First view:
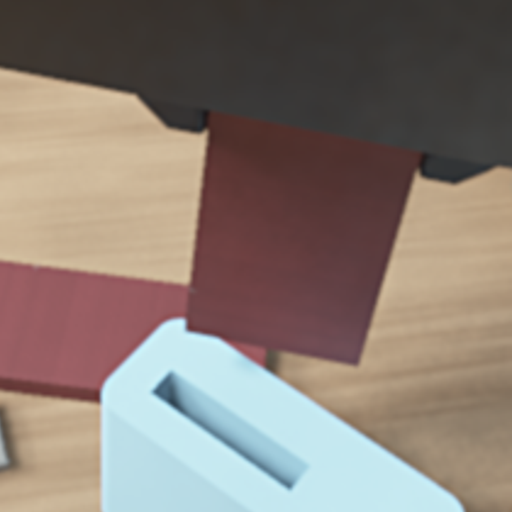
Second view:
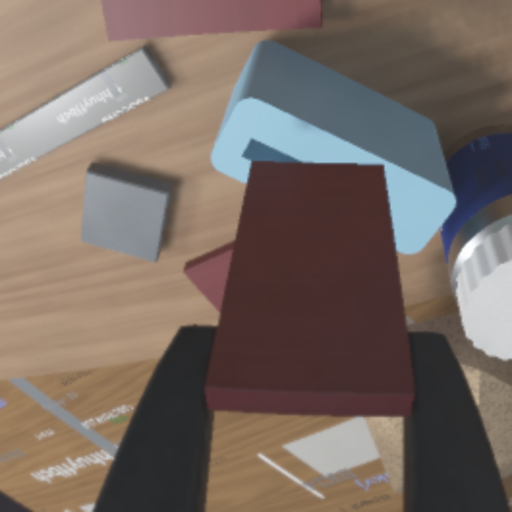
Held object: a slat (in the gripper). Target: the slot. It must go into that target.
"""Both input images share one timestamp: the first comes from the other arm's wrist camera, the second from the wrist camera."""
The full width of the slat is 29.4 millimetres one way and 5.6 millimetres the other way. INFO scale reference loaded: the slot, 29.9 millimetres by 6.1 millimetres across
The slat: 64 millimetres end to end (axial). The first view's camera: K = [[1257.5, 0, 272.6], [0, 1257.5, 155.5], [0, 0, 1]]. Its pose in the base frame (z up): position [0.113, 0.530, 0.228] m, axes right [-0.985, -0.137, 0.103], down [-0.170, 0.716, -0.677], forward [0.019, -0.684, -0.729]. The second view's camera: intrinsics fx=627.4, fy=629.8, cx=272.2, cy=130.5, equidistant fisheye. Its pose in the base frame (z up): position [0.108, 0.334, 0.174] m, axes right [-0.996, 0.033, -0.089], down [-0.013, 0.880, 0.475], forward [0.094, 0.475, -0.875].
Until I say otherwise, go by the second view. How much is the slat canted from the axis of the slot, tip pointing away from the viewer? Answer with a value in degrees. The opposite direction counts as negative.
1.1
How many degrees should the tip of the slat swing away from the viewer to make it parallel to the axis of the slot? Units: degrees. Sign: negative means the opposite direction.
-1.1
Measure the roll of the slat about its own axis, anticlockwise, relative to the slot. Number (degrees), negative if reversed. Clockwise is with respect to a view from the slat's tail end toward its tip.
26.7
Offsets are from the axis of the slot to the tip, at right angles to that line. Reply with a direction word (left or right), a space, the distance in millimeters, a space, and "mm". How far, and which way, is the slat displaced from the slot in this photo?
right 4.1 mm
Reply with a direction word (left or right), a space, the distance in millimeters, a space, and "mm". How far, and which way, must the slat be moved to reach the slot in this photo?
left 4.1 mm
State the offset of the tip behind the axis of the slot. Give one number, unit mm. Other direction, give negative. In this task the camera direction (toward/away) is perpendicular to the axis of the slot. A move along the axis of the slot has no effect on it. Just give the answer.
-9.7
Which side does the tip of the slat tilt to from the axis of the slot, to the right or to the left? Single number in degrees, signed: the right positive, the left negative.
-0.8
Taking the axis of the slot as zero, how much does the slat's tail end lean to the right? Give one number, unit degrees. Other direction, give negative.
0.8
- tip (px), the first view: (273, 336)
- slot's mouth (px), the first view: (228, 428)
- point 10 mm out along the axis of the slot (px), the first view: (233, 396)
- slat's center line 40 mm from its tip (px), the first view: (306, 174)
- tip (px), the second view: (317, 172)
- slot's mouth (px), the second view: (299, 172)
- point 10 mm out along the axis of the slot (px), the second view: (297, 194)
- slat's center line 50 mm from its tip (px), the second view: (312, 336)
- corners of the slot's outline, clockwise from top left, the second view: (251, 137), (357, 187), (345, 204), (241, 156)
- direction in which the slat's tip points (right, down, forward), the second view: [0.07, -0.46, 0.89]
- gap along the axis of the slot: 15.2 mm
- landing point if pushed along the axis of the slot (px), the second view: (318, 139)
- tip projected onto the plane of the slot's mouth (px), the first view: (264, 386)
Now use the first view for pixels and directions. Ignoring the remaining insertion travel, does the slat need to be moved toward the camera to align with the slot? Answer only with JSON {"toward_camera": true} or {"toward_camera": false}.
{"toward_camera": true}
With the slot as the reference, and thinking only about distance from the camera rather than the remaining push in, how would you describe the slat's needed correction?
Closer to the camera
